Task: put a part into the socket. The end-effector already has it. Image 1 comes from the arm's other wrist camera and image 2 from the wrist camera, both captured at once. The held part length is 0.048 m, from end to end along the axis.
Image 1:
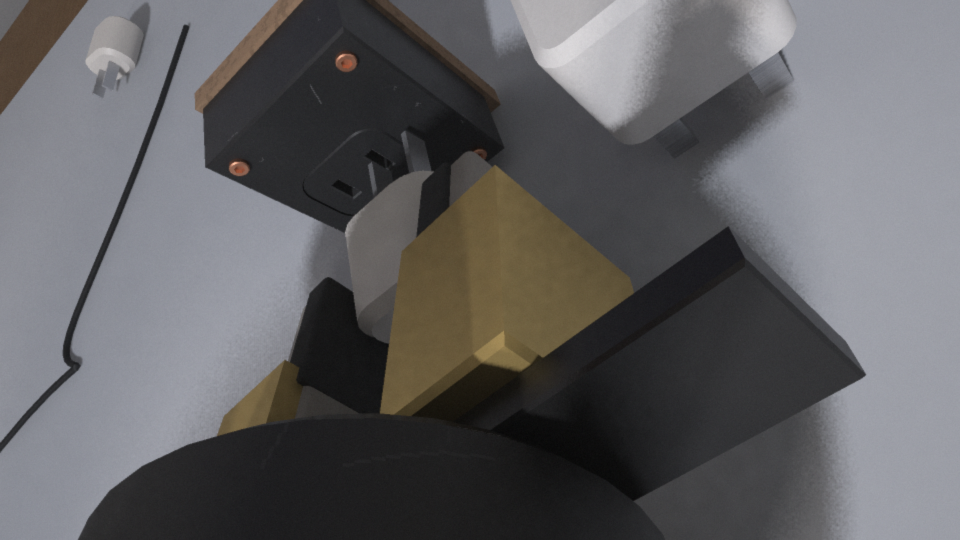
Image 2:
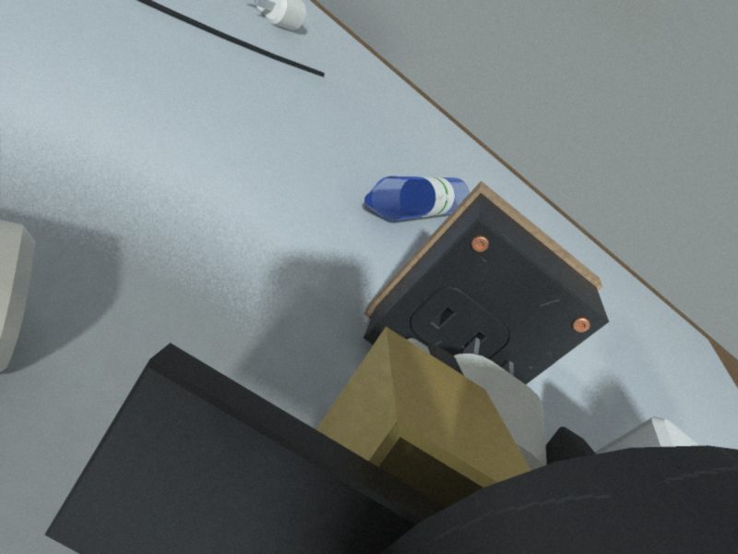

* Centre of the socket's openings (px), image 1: (362, 175)
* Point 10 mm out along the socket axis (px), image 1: (368, 203)
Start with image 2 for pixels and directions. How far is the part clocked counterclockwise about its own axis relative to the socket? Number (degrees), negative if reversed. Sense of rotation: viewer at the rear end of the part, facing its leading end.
4
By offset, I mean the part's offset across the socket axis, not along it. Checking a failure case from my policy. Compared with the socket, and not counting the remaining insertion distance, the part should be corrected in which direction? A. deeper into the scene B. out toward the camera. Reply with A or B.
B
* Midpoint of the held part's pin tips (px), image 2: (488, 356)
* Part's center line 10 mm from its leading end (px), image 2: (486, 375)
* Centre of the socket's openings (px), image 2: (458, 330)
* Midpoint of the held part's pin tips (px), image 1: (395, 152)
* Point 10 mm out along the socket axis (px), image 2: (456, 348)
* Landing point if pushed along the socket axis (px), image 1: (394, 146)
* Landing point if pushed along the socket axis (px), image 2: (488, 352)
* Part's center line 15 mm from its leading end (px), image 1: (405, 197)
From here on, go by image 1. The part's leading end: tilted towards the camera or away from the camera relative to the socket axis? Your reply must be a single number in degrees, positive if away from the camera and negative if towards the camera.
-2
